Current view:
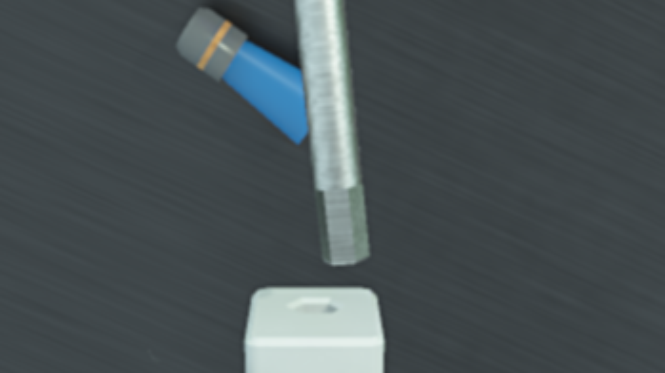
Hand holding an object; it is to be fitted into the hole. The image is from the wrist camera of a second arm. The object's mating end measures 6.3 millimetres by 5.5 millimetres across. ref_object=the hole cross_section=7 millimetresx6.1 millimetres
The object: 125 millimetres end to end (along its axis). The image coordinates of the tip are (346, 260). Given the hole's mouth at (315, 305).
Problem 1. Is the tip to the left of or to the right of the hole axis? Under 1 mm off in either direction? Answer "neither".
right
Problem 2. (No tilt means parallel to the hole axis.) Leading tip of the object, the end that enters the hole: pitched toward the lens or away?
Toward the lens
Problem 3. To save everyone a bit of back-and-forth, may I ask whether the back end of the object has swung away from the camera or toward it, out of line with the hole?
Away
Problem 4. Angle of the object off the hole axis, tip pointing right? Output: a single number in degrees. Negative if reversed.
6
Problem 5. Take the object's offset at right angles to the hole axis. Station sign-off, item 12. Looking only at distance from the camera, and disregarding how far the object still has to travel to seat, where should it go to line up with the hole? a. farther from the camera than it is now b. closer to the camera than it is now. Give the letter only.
a
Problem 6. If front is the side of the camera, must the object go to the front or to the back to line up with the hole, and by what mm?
To the back, 5.6 mm.
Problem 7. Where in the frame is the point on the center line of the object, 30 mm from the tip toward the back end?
(321, 26)
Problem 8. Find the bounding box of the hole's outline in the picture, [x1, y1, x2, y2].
[292, 299, 339, 311]
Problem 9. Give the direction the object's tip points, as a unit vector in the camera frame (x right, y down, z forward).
[0.11, 0.94, 0.33]
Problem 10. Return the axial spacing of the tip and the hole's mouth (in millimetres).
8.0 mm
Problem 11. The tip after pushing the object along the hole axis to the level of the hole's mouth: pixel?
(345, 317)
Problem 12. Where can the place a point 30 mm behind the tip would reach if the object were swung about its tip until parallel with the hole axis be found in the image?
(348, 25)
